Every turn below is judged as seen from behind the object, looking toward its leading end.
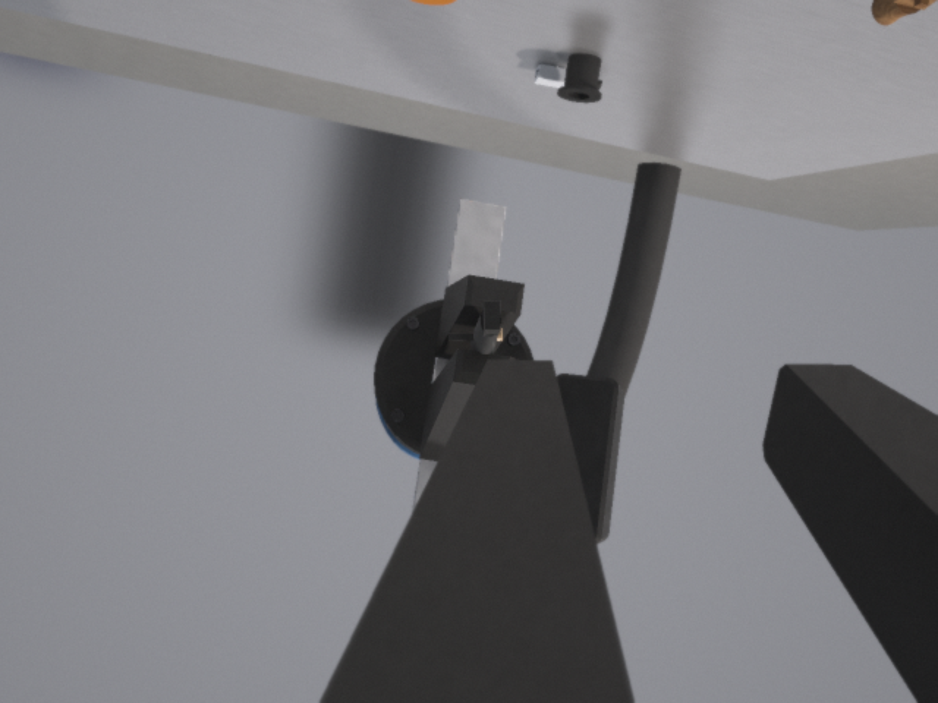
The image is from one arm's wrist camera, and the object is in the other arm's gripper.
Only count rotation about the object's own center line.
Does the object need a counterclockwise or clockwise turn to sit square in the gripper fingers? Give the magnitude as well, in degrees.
Counterclockwise, 9.2°
